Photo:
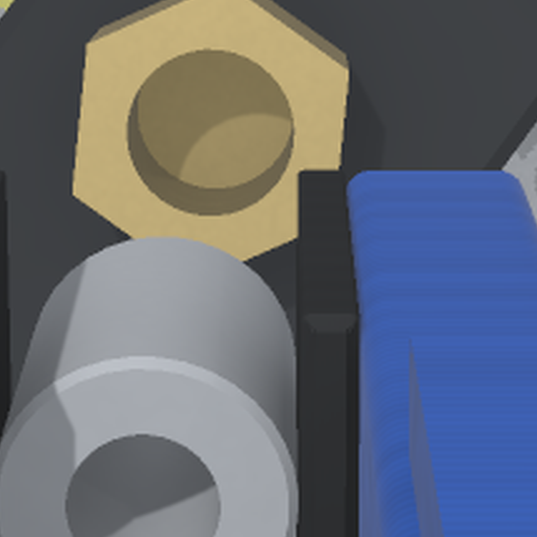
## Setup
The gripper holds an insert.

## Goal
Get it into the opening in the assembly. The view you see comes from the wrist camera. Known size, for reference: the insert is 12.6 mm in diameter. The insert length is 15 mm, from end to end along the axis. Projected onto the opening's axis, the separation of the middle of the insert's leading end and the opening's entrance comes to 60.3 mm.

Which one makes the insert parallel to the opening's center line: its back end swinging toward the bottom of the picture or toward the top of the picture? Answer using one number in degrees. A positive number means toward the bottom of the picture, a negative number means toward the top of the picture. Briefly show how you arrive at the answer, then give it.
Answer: Leading end at [163, 363]
10 mm back along its center line: [150, 456]
If it were straight, that would be at [148, 428]
The difference has a component of 28.8 px toward the bottom of the picture
At about 23.06 px/mm, that's 28.8 / 23.06 = 1.2 mm
Its back end leans asin(1.2 / 10) = 7° that way, so its leading end points toward the top of the picture
So: -7

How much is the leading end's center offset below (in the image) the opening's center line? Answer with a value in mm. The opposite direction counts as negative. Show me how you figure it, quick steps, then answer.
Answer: Leading end at [163, 363], opening at [210, 132]
Gap along the axis ≈ 60.3 mm
Pushed straight in, it lands at [211, 146]
Its miss has a component of 14.0 px toward the bottom of the picture
Scale that way ≈ 12.83 px/mm
Offset = 14.0 / 12.83 = 1.1 mm
So: 1.1
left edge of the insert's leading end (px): [31, 363]
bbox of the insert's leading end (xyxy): [31, 236, 295, 486]
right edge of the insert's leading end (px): [295, 363]
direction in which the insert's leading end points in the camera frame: [0.00, -0.17, 0.99]
